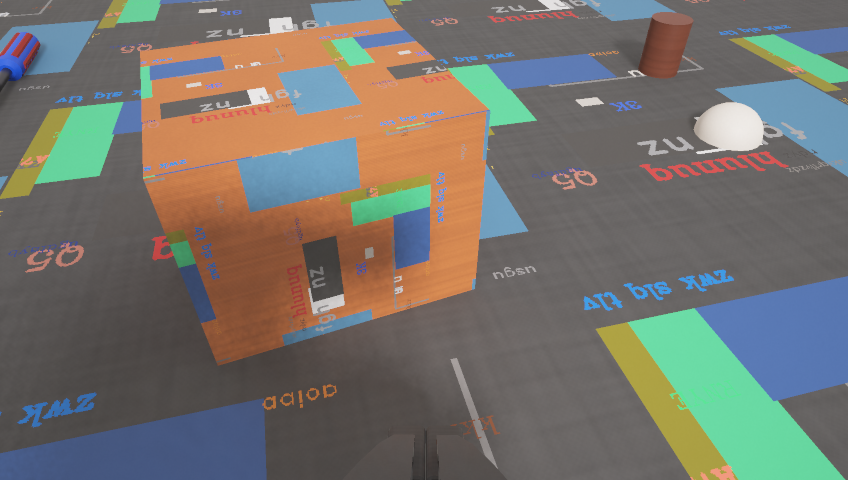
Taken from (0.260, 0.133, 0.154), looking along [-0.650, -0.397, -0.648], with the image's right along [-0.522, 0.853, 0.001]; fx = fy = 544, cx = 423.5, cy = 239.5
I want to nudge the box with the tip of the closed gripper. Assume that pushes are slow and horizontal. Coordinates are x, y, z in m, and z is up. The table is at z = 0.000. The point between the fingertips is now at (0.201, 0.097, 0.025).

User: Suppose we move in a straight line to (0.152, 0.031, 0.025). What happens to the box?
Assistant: It slides along with almost no turn.

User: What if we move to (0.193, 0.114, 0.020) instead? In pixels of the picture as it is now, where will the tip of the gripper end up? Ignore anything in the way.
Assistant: (497, 470)

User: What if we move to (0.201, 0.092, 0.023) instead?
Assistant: (408, 445)
